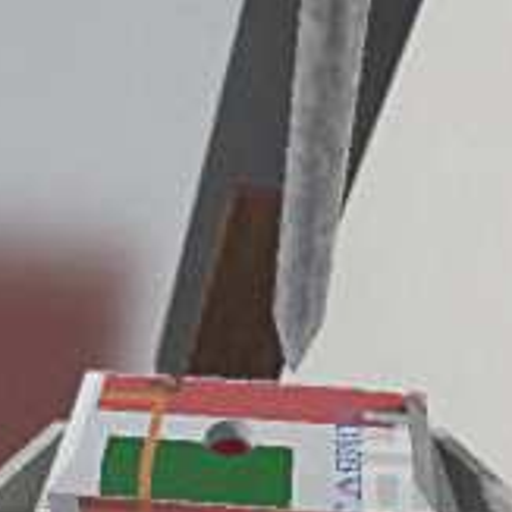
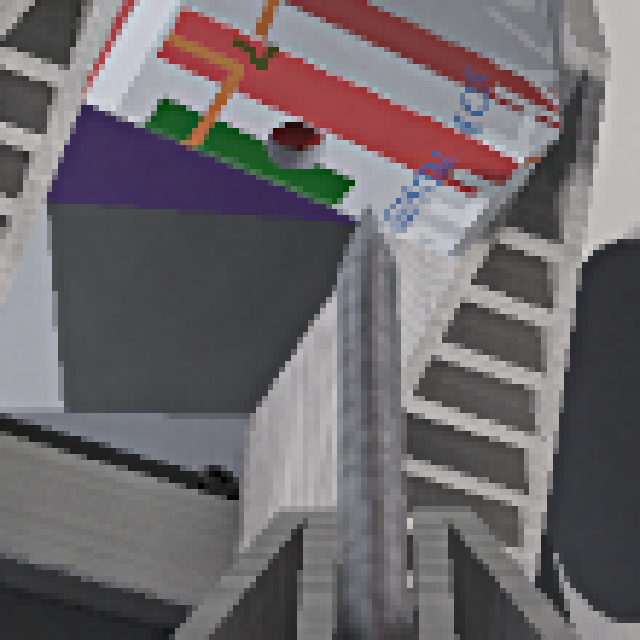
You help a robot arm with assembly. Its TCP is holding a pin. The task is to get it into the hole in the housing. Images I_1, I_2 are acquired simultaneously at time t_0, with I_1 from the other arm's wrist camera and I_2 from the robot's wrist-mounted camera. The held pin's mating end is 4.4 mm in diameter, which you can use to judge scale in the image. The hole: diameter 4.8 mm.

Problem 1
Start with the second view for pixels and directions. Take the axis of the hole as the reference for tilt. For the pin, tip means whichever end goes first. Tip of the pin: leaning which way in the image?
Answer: Left
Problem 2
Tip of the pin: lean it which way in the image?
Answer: Right
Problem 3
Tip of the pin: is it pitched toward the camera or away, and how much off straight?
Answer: Toward, 4°
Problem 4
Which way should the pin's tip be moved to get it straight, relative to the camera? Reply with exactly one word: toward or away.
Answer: away
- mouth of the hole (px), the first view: (230, 437)
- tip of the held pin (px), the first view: (292, 370)
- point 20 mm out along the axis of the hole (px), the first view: (227, 256)
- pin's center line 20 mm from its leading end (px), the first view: (315, 177)
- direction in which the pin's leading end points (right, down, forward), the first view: [-0.04, 0.77, 0.64]
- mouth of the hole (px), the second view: (296, 146)
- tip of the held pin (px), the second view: (367, 209)
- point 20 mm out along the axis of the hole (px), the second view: (282, 324)
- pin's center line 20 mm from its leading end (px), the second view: (370, 414)
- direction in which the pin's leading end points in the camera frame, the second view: [0.00, -0.74, 0.68]
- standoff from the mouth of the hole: 7 mm
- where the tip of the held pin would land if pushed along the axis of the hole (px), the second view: (369, 154)
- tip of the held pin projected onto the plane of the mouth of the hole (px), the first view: (290, 424)
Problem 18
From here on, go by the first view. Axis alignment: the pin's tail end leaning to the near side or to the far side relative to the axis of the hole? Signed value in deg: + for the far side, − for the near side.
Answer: -3
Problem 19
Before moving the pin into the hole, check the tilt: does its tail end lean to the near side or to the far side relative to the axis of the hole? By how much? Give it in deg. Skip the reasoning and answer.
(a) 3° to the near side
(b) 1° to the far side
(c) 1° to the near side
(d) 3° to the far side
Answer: a
